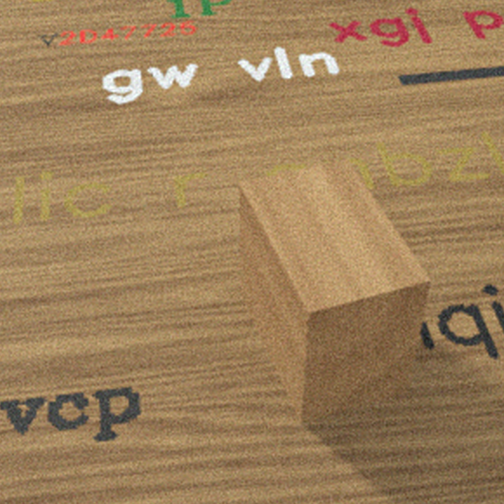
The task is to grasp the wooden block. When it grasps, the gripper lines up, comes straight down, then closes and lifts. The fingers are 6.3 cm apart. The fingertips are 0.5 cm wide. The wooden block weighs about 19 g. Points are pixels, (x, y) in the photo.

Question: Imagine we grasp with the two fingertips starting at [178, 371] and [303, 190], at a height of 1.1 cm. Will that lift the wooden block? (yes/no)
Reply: no
